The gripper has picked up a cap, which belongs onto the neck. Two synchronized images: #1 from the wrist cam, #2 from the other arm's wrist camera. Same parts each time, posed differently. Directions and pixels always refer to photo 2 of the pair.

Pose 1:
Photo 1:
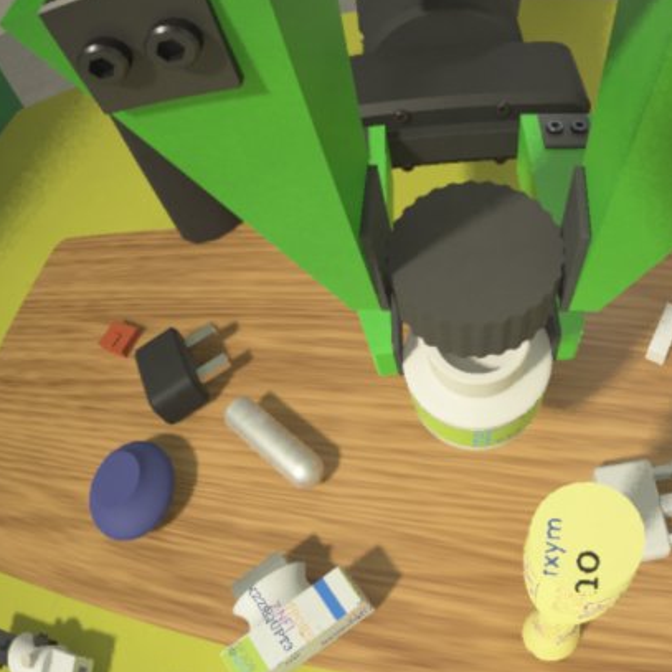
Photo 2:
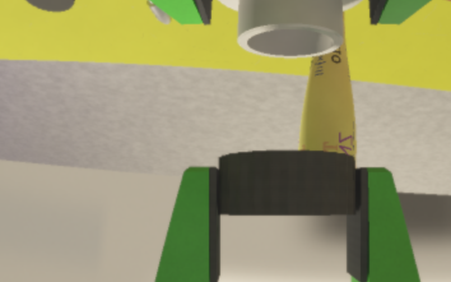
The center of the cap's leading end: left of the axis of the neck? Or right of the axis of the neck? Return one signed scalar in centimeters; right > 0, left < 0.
-0.1

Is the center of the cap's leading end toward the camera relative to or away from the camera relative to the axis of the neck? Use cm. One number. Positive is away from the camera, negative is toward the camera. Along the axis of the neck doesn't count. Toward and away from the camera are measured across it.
0.2
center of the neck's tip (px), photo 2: x=290, y=43
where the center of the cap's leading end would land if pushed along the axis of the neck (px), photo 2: x=286, y=46

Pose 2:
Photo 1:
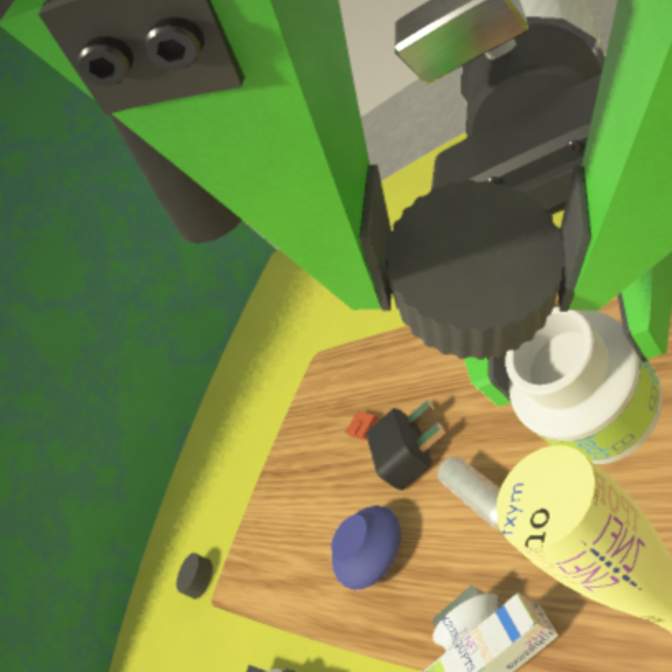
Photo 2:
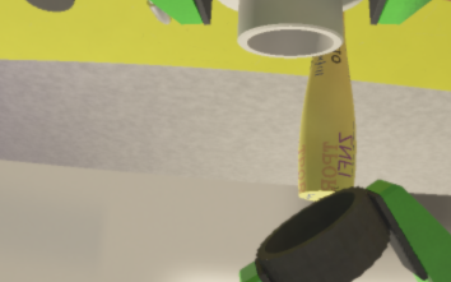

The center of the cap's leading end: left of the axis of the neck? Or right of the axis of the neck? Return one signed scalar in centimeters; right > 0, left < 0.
0.5

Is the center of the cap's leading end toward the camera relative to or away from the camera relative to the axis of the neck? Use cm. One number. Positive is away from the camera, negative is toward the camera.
1.0
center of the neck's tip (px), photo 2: x=290, y=43
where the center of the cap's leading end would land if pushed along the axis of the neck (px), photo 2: x=308, y=54
